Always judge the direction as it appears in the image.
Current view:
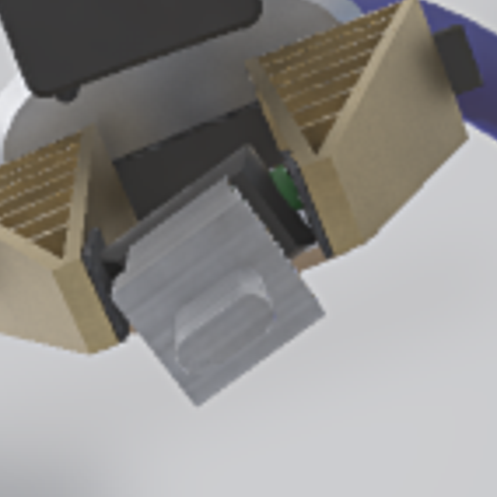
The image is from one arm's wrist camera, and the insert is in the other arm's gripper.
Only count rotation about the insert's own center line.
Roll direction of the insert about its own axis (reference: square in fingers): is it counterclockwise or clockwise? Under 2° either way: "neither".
counterclockwise
